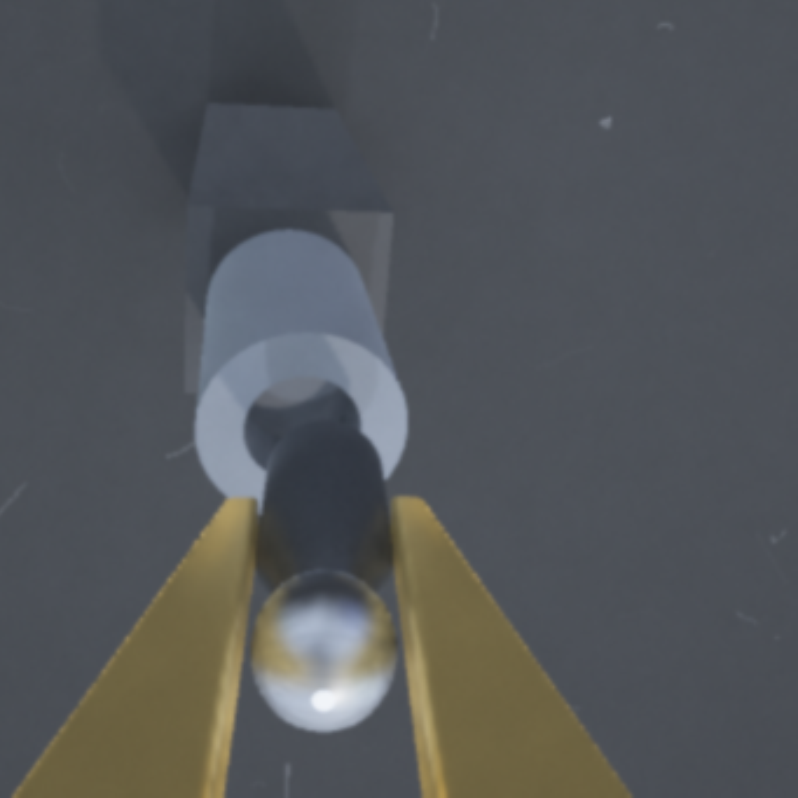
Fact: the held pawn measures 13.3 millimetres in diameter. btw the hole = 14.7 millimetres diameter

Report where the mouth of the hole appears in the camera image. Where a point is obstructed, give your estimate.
(302, 429)
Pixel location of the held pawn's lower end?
(324, 472)
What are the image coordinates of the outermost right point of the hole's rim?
(361, 420)
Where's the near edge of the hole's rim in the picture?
(295, 377)
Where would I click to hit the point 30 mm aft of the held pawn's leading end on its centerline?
(324, 648)
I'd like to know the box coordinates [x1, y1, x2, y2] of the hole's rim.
[243, 377, 361, 480]
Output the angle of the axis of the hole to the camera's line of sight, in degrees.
31°
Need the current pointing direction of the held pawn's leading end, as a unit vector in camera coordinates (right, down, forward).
[-0.02, -0.22, 0.98]
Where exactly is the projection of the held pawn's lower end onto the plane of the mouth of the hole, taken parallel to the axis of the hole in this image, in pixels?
(318, 429)
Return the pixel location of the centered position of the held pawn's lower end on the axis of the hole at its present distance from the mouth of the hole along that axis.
(308, 473)
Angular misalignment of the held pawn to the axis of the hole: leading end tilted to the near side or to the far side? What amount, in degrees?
far side, 7°
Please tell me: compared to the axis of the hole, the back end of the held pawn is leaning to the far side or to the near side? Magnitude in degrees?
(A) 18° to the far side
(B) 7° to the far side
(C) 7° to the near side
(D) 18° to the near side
C
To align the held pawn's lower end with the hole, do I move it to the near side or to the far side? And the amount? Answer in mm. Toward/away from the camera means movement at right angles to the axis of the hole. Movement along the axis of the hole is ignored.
0 mm
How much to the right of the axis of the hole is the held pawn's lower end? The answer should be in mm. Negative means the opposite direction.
2
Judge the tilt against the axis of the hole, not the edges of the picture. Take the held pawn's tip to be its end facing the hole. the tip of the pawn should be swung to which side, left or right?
left
